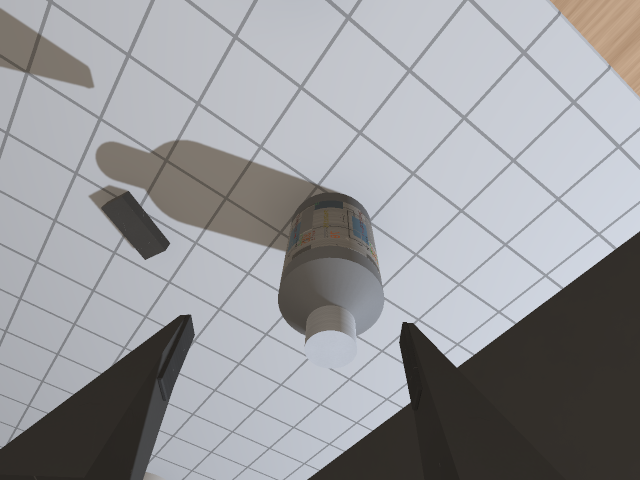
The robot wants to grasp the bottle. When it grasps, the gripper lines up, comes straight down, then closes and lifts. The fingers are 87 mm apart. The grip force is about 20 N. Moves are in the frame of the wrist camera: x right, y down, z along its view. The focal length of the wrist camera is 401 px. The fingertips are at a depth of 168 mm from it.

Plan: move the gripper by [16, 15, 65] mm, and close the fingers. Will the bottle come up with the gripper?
Yes.

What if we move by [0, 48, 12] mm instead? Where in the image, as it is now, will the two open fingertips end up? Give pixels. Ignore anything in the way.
[201, 425] and [395, 432]

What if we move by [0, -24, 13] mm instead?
[202, 265] and [394, 272]
